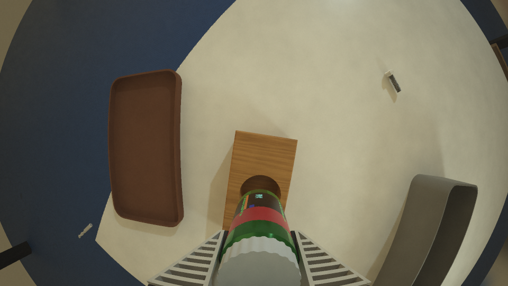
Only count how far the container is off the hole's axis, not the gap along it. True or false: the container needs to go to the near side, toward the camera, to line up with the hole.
True
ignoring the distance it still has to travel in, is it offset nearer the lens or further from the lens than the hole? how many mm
further from the lens, 5.2 mm
